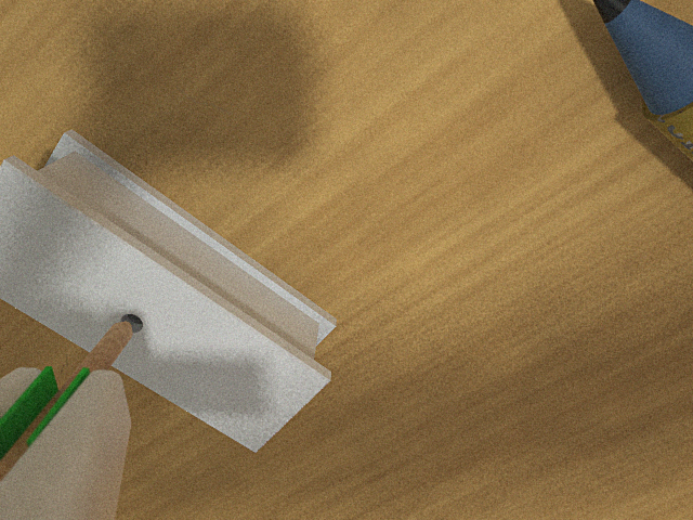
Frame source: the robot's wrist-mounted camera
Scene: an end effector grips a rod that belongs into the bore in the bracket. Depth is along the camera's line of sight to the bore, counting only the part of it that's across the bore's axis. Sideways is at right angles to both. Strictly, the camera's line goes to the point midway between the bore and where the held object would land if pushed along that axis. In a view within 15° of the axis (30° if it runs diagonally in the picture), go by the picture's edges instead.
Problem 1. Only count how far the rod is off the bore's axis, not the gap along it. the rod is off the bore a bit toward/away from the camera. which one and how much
toward, 0.8 mm

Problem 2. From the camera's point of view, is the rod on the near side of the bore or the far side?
The near side.

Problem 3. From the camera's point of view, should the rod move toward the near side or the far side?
Toward the far side.

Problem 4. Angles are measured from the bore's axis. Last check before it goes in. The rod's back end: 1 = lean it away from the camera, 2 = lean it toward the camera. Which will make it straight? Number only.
1

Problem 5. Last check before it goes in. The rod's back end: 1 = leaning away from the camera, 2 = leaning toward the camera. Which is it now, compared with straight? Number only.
2
